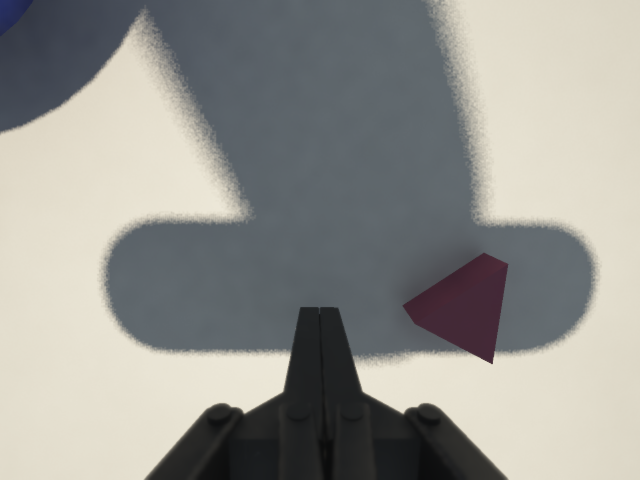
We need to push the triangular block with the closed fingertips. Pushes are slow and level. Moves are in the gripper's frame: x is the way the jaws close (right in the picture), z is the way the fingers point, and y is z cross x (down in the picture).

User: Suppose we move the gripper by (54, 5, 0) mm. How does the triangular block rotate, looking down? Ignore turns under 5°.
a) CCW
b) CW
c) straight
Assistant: a
